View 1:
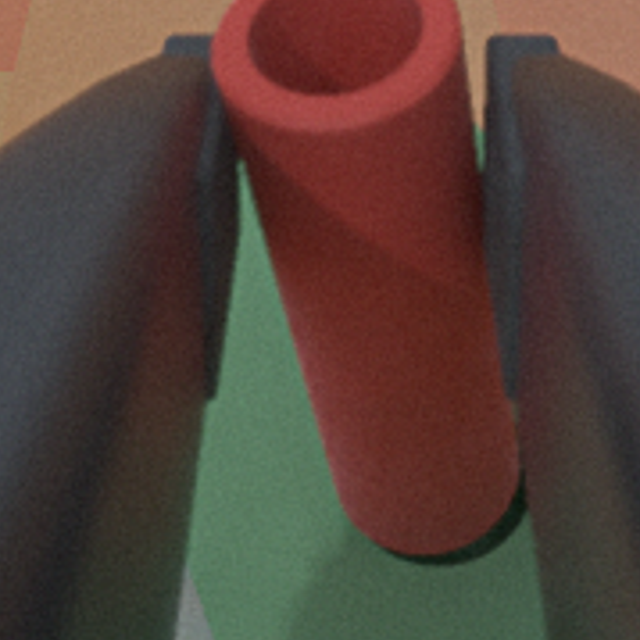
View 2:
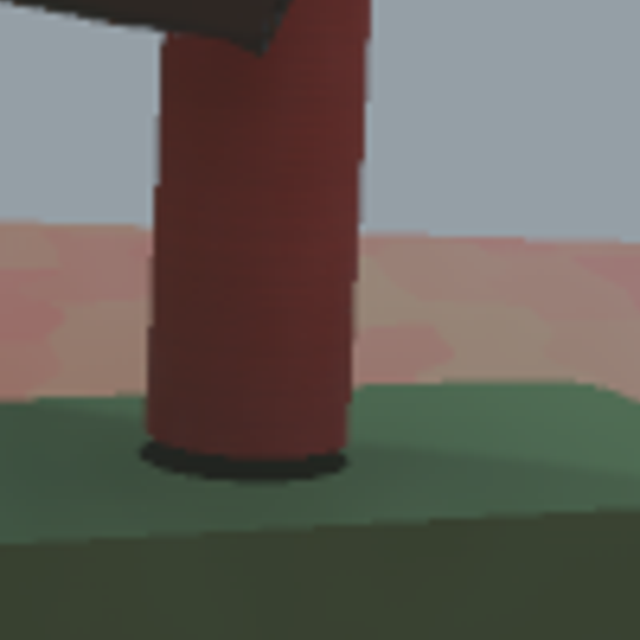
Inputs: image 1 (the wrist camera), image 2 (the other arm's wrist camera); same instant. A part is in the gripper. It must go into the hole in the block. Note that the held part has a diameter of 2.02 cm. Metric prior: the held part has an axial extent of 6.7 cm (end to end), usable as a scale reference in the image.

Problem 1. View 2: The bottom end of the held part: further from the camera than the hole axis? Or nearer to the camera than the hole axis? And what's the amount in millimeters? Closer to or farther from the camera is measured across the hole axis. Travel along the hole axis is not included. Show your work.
View 2: tip at [246, 433], hole at [243, 456]
View 1: tip at [425, 463], hole at [440, 473]
Let g be the gap along the axis, d the offset away from view 2's camera, and s the offset to the right in view 2
s ≈ 0.2 mm
In view 2 it looks 2.2 mm out along the axis: 0.97 g + 0.23 d = 2.2
In view 1 it looks -1.3 mm across the axis (right is positive): -0.99 d + 0.11 s = -1.3
Solving: g = 2.0 mm, d = 1.3 mm
So: 1.3 mm further
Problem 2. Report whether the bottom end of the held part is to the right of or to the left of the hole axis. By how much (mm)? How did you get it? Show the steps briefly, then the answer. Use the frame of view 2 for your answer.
Tip at [246, 433], hole at [243, 456]
Gap along the axis ≈ 2.0 mm
Pushed straight in, it lands at [245, 453]
Its miss has a component of 2.1 px to the right
Scale that way ≈ 10.14 px/mm
Offset = 2.1 / 10.14 = 0.2 mm
So: 0.2 mm right
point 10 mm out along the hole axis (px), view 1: [431, 424]
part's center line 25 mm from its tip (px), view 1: [398, 331]
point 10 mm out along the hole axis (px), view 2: [247, 356]
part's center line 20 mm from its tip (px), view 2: [256, 233]
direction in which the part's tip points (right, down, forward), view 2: [-0.04, 0.99, 0.11]
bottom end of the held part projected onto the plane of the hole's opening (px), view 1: [427, 472]
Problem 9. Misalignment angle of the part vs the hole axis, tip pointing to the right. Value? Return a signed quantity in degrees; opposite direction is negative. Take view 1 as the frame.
0
